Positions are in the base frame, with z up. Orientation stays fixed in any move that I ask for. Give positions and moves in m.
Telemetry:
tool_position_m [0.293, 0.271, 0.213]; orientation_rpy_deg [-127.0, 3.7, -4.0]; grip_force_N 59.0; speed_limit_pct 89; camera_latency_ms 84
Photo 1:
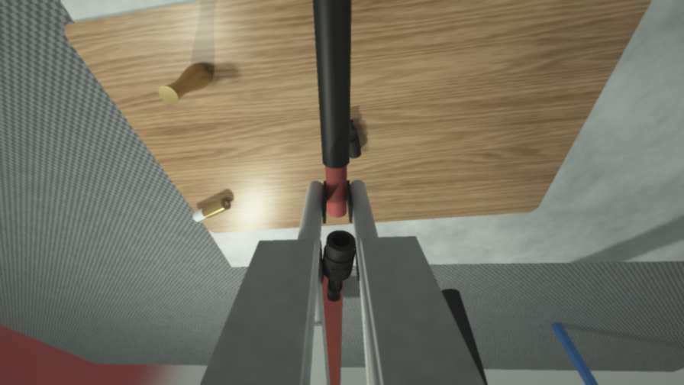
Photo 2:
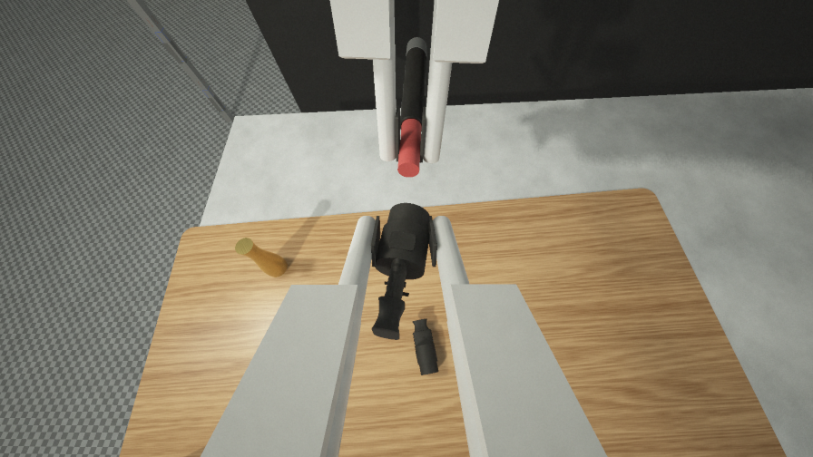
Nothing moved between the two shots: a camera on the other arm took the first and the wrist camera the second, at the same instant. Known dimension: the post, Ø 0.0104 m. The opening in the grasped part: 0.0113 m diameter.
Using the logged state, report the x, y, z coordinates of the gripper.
[0.293, 0.271, 0.213]

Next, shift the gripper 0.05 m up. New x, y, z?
[0.293, 0.271, 0.263]

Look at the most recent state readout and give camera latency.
84 ms
